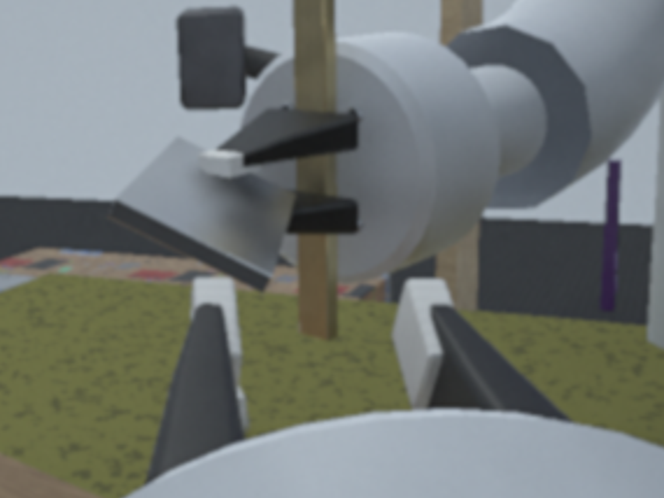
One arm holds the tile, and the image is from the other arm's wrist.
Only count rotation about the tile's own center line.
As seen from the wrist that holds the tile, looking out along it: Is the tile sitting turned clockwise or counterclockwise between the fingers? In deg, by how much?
28 degrees counterclockwise

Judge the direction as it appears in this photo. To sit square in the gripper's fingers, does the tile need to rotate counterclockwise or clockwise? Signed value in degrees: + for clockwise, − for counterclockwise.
-28
